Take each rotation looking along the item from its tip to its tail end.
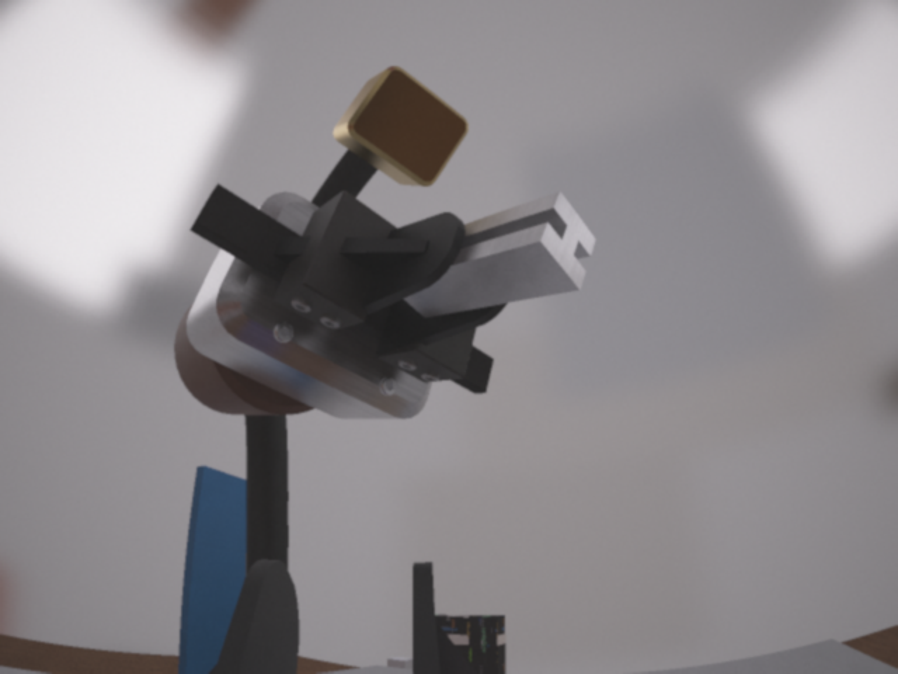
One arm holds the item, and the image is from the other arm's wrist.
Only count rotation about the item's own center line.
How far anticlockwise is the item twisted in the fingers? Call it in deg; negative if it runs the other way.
-9
